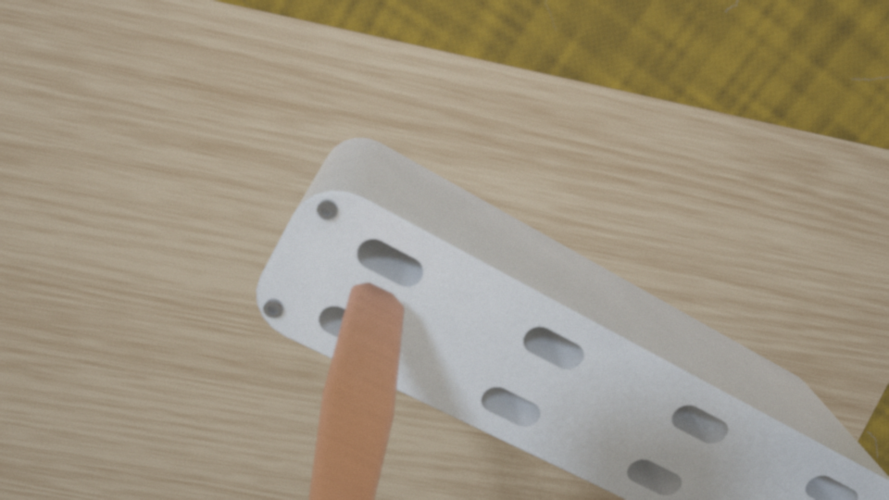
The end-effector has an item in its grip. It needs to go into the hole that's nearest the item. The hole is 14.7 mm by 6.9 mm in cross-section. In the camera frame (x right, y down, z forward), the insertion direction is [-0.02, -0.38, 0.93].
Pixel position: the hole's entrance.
(390, 263)

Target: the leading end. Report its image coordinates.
(379, 292)

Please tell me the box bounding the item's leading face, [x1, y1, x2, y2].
[363, 282, 394, 301]

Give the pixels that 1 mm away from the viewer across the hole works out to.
4.4

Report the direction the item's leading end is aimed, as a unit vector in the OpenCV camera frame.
[-0.02, -0.38, 0.93]

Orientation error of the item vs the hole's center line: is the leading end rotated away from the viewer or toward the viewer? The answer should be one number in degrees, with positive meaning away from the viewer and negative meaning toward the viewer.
0

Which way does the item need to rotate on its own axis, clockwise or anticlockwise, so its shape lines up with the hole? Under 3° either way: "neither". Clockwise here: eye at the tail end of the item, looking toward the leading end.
neither

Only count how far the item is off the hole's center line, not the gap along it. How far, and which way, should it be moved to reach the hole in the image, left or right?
1.2 mm right

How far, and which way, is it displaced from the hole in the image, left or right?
1.2 mm left

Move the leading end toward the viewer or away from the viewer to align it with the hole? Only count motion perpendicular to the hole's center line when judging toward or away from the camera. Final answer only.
toward

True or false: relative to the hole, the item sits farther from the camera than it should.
True
